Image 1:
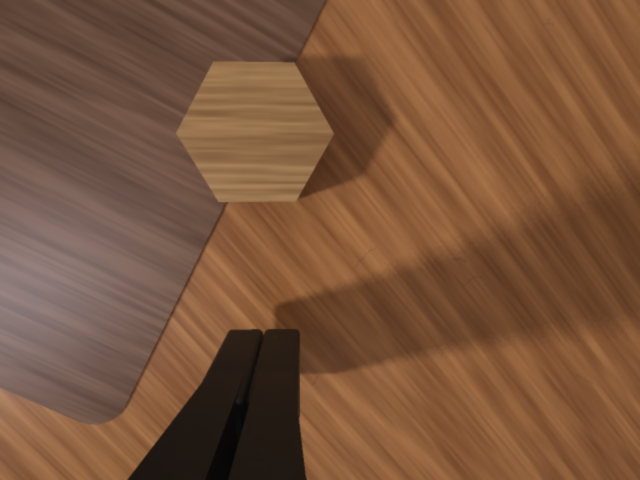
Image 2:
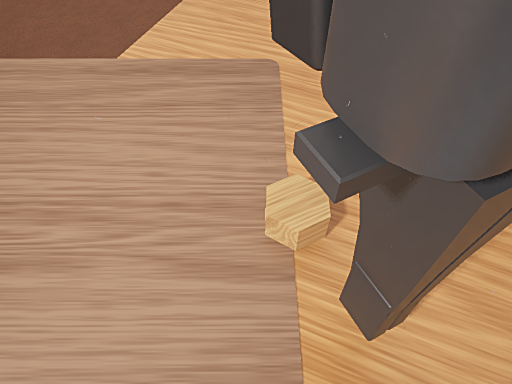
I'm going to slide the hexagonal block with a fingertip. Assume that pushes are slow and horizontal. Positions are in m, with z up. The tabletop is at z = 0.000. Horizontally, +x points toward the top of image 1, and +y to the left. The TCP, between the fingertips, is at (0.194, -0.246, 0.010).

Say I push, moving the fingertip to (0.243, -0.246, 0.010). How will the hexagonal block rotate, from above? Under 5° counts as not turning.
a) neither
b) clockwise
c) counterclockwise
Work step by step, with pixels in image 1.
The push goes from (264, 366) to (262, 178).
In image 1, it goes mostly up.
The center of mass is at (260, 138).
The push's line passes through the center of mass.
Pushing up, through the center of mass, slides it with almost no turn.
Answer: a

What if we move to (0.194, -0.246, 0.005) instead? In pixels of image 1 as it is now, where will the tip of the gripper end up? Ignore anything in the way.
(267, 357)
